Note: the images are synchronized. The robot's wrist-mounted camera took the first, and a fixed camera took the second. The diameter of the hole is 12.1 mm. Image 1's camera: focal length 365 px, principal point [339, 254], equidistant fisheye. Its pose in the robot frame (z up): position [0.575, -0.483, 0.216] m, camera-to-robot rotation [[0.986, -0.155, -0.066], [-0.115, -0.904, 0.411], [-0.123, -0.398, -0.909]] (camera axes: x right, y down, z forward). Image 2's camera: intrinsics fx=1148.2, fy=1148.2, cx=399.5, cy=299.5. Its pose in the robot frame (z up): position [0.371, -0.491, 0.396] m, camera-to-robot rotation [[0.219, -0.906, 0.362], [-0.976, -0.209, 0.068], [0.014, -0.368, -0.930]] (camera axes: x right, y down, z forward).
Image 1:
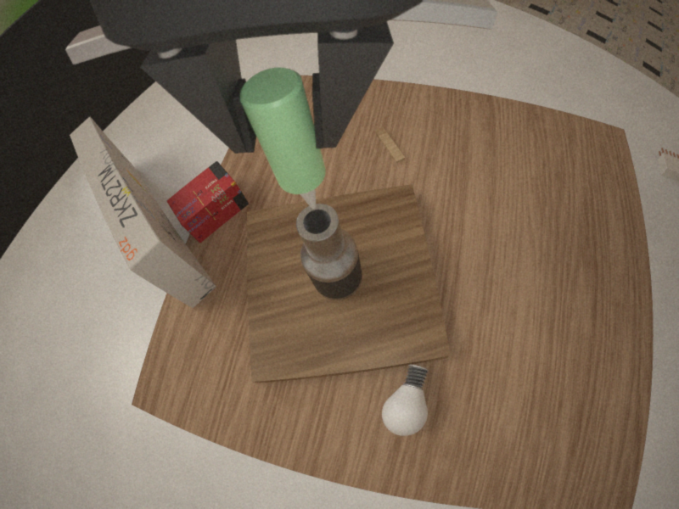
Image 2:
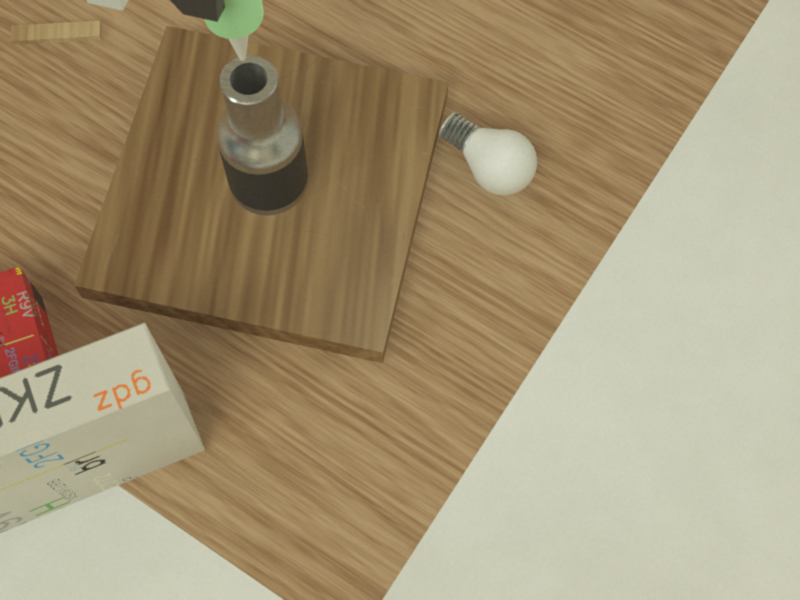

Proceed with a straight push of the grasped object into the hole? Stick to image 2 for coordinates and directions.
Yes. It's lined up and straight, so slide it straight in.
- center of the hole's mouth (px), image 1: [316, 221]
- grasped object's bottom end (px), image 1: [313, 206]
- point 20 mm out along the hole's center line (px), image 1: [307, 196]
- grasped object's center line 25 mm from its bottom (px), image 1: [300, 170]
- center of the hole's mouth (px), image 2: [248, 78]
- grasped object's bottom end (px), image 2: [242, 57]
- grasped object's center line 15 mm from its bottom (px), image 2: [236, 29]
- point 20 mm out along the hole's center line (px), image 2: [241, 42]
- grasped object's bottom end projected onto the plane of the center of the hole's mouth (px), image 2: [246, 76]
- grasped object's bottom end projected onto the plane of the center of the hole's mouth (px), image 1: [317, 219]
